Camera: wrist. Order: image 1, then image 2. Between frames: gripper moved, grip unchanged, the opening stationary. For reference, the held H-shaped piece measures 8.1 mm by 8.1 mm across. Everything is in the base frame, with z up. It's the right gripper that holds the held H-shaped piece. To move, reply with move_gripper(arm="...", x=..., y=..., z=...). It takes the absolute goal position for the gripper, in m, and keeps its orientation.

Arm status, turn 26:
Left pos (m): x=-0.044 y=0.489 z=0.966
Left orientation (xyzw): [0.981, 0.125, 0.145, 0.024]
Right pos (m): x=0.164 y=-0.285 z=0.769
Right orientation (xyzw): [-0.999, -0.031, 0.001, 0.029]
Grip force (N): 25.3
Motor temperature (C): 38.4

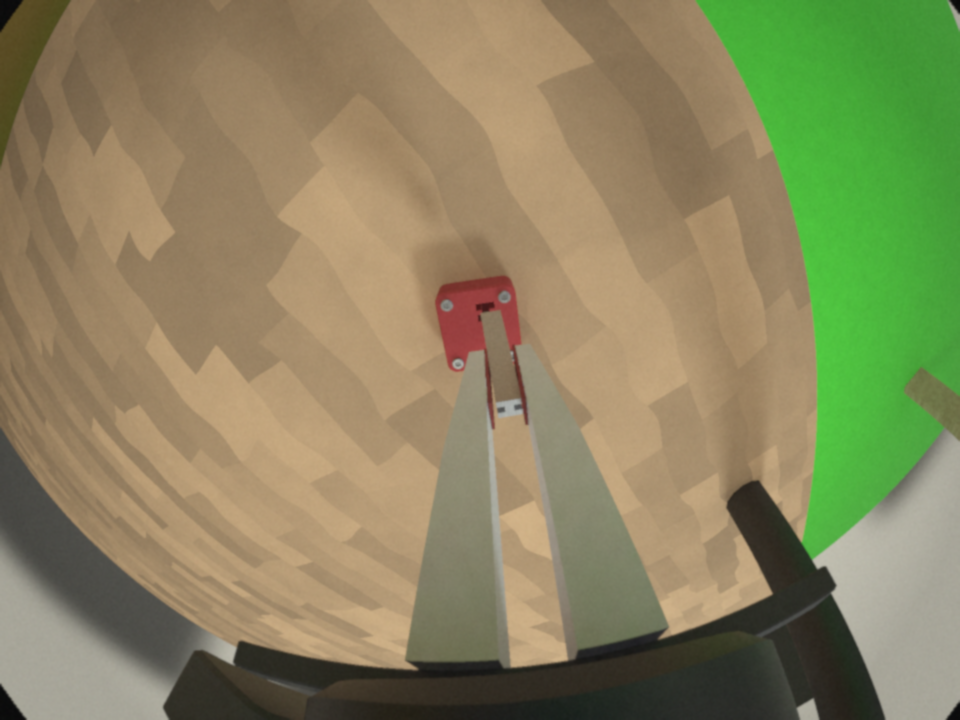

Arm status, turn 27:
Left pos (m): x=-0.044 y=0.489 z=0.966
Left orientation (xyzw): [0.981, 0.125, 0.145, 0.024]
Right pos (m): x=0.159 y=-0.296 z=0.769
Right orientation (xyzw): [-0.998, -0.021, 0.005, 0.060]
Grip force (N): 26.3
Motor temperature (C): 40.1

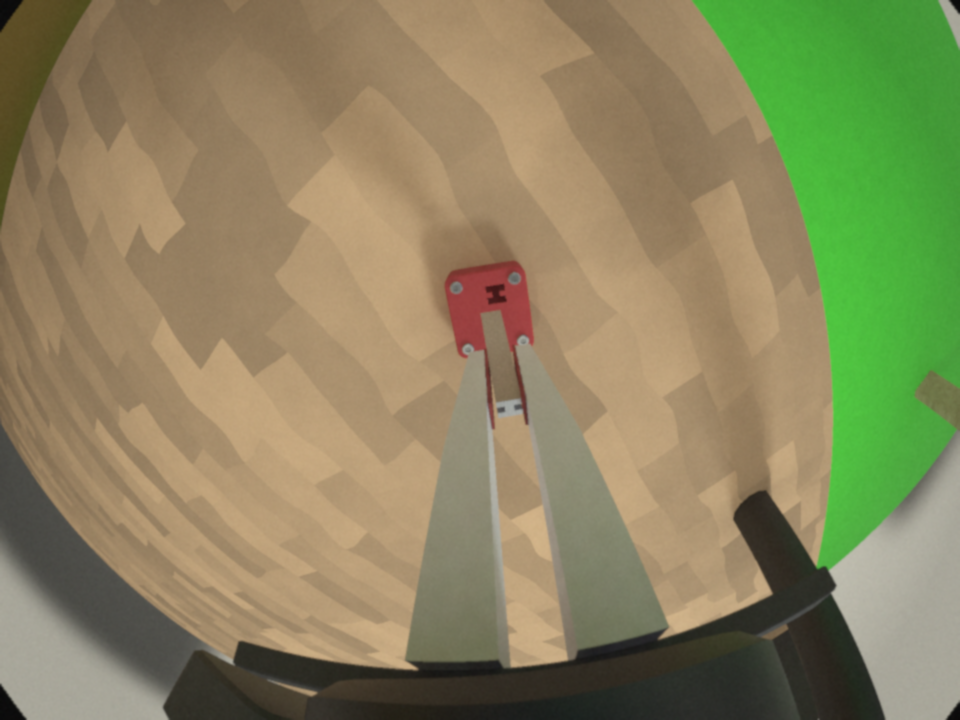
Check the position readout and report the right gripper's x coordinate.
0.159
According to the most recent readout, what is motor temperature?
40.1 C
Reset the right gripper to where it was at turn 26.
move_gripper(arm="right", x=0.164, y=-0.285, z=0.769)
